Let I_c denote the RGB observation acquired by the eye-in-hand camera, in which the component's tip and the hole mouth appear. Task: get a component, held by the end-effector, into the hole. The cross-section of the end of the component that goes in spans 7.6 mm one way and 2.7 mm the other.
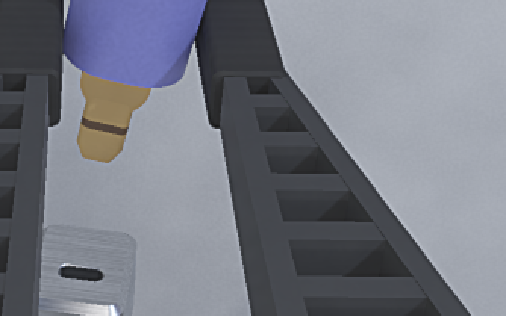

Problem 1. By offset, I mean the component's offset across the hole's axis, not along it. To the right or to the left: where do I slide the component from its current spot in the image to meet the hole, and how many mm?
To the left, 2.2 mm
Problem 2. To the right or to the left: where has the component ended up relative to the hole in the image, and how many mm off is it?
To the right, 2.2 mm
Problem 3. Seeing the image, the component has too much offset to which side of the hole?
The right
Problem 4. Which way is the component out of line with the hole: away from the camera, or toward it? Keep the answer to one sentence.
It is out of line toward the camera.
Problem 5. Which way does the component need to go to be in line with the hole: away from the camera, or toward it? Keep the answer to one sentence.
It needs to go away from the camera.
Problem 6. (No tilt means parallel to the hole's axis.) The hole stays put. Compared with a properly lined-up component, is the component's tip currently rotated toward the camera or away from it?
The tip is rotated 2° away from the camera.
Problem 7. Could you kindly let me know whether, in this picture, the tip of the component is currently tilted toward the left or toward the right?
The tip is tilted toward the left.
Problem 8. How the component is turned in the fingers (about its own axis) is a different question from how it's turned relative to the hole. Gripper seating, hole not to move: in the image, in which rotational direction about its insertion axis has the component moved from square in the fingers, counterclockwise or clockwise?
Clockwise
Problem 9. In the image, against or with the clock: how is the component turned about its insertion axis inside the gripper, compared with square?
with the clock
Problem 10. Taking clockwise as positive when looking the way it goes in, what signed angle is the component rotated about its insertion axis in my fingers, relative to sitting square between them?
6°
